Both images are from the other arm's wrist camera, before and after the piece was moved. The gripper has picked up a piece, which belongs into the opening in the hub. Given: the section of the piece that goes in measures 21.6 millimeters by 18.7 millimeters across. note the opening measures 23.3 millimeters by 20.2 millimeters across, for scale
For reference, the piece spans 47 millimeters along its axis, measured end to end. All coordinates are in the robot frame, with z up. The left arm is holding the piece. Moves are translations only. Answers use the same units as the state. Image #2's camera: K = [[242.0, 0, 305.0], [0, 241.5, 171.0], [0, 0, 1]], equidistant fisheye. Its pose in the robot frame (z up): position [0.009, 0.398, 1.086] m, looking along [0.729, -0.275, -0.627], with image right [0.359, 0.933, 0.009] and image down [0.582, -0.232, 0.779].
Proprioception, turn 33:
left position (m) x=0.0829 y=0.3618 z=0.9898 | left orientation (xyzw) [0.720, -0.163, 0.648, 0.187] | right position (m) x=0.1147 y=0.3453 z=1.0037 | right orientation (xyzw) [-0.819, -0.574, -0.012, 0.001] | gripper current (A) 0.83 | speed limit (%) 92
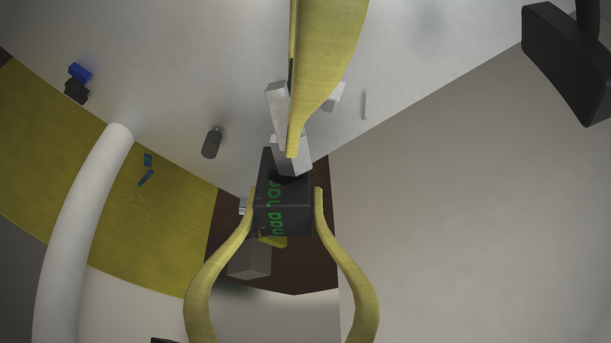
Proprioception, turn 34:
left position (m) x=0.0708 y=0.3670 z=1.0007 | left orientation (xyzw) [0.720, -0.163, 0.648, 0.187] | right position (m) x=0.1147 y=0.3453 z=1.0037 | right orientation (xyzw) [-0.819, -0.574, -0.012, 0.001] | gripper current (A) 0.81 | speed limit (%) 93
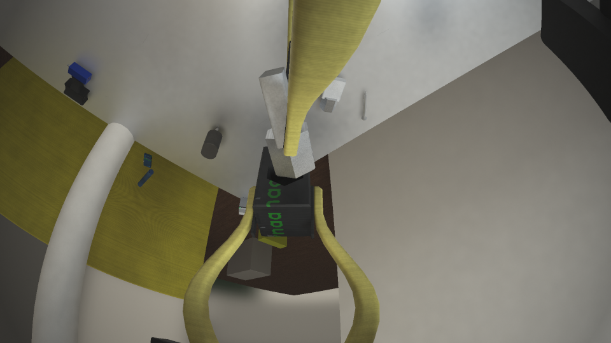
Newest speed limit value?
93%
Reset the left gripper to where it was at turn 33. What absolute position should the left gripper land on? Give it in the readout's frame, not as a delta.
x=0.0829 y=0.3618 z=0.9898
